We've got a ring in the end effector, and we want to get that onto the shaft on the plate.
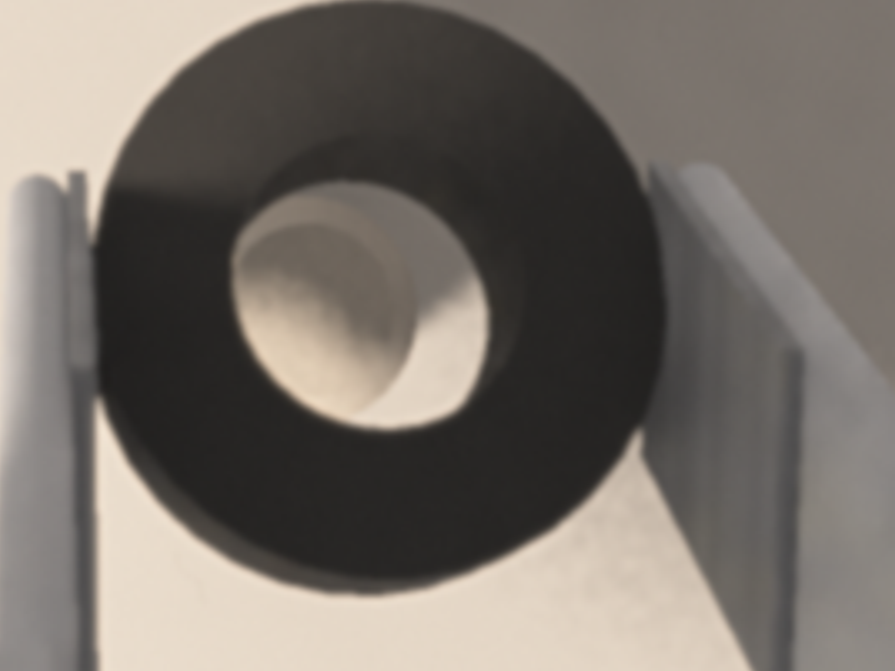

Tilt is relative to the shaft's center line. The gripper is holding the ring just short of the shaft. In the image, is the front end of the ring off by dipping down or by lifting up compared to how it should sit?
down
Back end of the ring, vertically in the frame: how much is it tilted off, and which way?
10°, up
